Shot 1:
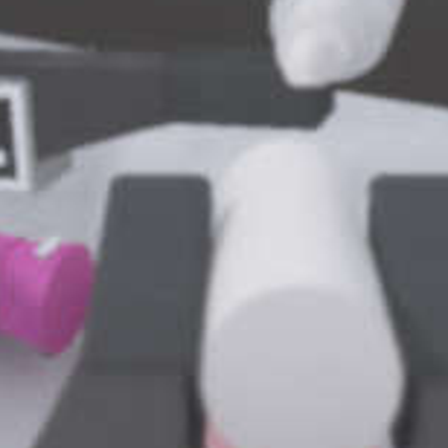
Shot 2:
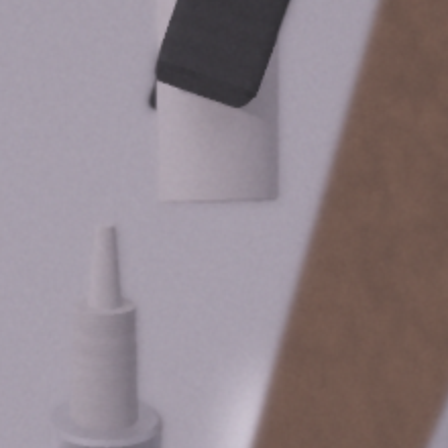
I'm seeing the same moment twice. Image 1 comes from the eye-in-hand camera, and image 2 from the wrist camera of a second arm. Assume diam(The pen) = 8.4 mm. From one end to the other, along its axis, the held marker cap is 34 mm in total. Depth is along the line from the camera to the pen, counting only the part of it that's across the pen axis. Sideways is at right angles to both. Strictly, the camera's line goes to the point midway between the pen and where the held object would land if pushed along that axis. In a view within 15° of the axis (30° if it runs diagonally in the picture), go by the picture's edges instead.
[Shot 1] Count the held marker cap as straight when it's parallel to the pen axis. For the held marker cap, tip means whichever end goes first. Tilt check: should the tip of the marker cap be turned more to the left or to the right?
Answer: right
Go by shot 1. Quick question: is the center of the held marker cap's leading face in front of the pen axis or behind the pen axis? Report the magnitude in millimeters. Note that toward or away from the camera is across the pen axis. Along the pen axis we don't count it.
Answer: behind, 11.5 mm
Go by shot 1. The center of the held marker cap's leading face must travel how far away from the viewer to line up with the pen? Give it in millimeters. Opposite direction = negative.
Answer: -11.5
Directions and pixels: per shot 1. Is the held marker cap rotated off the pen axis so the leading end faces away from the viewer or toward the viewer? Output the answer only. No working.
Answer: away
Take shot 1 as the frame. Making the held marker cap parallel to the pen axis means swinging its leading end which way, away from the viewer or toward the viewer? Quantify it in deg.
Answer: toward, 7°
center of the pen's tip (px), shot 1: [298, 72]
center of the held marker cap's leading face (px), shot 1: [286, 205]
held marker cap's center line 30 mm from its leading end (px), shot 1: [298, 350]
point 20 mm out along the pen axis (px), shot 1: [259, 135]
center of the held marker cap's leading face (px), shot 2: [218, 202]
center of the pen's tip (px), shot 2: [105, 224]
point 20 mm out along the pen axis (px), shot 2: [107, 39]
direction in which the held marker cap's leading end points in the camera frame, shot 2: [0.02, 0.99, 0.11]
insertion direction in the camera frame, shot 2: [0.00, 0.95, 0.30]
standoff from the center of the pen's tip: 2.7 mm
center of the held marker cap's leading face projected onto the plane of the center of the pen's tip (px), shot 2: [217, 226]
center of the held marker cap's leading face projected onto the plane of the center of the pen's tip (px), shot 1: [290, 195]
